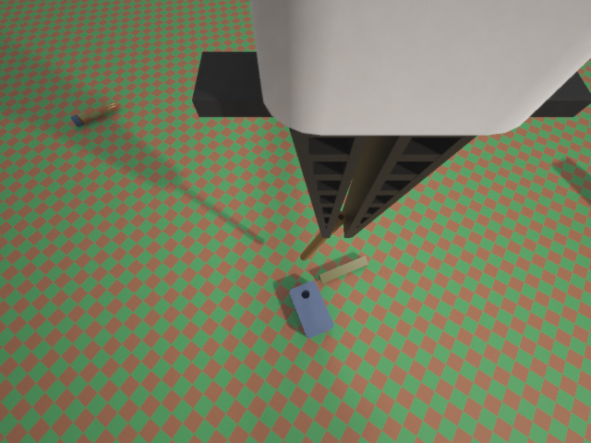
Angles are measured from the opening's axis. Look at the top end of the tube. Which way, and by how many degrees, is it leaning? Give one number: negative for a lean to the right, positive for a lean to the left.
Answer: -10°
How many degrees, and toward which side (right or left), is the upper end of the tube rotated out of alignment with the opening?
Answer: 10° to the right
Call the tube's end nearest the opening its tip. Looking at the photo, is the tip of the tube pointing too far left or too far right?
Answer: It's pointing too far left.
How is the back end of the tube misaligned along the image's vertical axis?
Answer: Tilted down
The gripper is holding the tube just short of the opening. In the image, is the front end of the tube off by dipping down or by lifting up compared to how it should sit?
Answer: up
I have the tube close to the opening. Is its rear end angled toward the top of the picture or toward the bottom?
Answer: Bottom
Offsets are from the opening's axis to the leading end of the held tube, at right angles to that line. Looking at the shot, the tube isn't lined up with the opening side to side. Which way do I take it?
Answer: Right
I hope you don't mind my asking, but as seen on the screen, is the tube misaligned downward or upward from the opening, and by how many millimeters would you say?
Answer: Upward, 27.2 mm
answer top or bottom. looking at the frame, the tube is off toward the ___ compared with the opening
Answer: top
